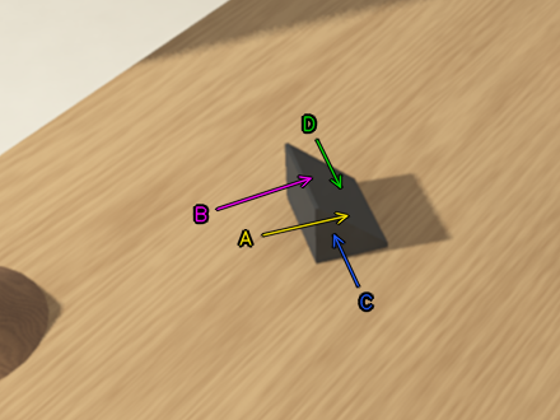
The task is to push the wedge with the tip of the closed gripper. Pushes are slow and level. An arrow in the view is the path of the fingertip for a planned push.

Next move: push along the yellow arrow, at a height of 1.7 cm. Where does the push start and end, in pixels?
From (263, 235) to (347, 215)

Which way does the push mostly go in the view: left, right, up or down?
right

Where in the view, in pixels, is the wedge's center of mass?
(326, 205)

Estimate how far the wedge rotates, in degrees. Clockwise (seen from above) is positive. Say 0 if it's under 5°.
-47
